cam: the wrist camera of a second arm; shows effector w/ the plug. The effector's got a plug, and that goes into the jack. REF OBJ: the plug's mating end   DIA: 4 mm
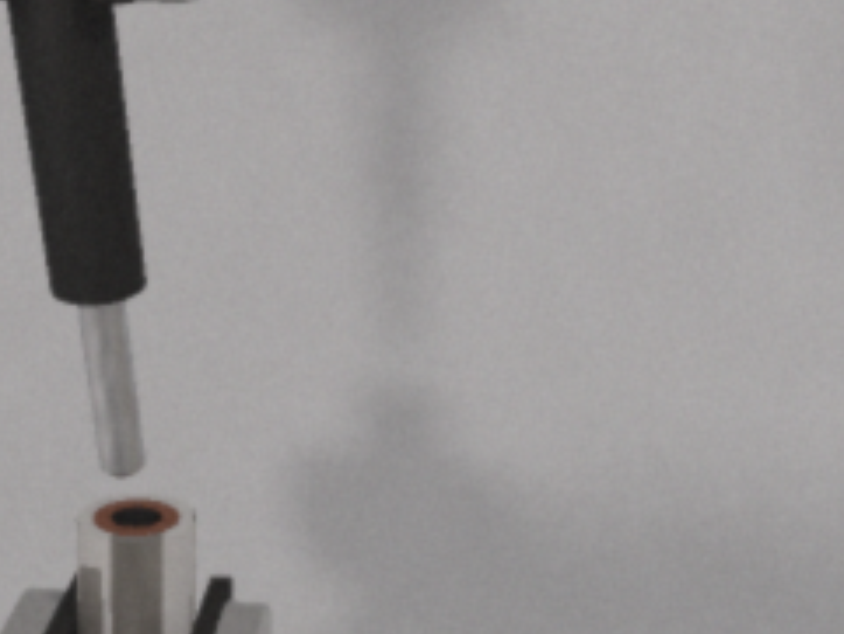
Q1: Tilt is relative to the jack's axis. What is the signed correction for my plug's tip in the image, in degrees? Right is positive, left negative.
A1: -6°
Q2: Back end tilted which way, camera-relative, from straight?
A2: Toward the camera.
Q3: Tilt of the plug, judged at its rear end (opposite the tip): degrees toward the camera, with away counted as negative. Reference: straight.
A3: 7°
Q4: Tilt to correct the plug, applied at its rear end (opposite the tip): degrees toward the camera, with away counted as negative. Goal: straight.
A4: -7°
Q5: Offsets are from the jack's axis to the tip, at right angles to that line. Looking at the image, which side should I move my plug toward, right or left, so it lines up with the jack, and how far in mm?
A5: Right, 1.1 mm
